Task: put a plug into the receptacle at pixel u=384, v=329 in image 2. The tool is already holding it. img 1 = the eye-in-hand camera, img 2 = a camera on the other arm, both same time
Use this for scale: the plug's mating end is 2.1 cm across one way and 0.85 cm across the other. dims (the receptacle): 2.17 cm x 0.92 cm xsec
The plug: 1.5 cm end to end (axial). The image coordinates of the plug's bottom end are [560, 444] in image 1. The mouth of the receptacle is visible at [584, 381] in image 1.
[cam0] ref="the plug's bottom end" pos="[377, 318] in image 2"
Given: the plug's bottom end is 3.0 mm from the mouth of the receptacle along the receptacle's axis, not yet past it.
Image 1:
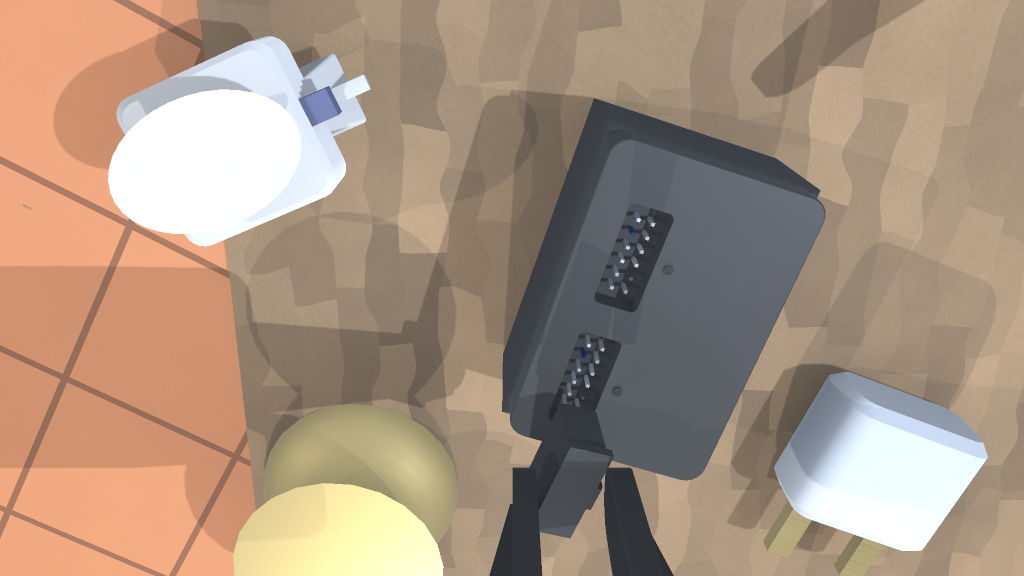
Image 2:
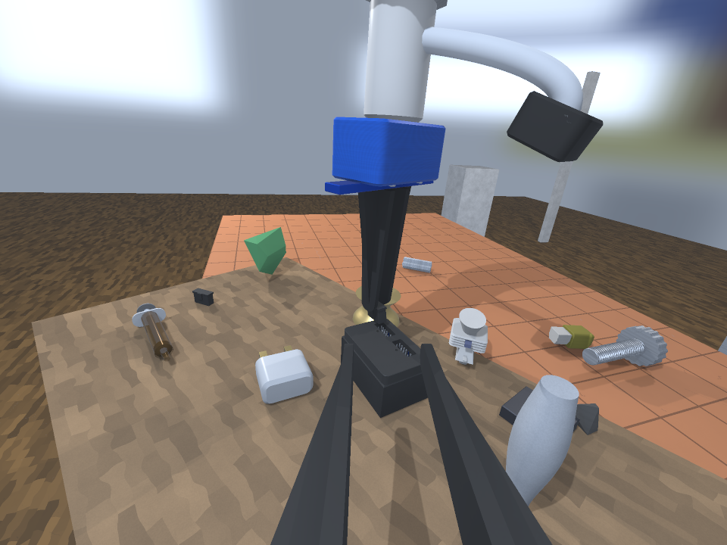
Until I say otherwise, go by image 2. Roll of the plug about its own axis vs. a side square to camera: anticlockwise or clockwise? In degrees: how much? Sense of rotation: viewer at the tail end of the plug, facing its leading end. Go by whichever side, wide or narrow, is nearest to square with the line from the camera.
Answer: Anticlockwise, 28°
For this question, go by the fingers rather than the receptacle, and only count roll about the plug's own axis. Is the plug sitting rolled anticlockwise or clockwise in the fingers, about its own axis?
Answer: Clockwise
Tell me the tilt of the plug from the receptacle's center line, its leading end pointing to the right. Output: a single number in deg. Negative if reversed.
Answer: 9
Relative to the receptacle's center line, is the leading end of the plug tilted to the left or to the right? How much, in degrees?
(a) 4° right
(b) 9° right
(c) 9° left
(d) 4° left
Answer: b
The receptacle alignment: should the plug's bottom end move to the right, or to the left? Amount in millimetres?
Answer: Right, 8 mm
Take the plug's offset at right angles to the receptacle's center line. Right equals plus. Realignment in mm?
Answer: 8 mm
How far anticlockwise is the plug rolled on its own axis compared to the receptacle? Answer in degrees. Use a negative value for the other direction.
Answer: -2
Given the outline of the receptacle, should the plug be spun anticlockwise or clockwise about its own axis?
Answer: Anticlockwise
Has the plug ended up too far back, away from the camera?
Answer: Yes
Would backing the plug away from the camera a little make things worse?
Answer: Yes
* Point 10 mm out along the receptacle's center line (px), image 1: [588, 405]
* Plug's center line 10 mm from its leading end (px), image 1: [567, 477]
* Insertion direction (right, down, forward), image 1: [0.00, -0.36, 0.93]
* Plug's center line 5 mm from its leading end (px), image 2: [376, 313]
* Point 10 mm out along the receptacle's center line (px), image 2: [385, 319]
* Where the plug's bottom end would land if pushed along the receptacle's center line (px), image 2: [376, 321]
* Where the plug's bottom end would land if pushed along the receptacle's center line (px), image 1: [559, 436]
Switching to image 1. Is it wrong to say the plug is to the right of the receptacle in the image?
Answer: Yes
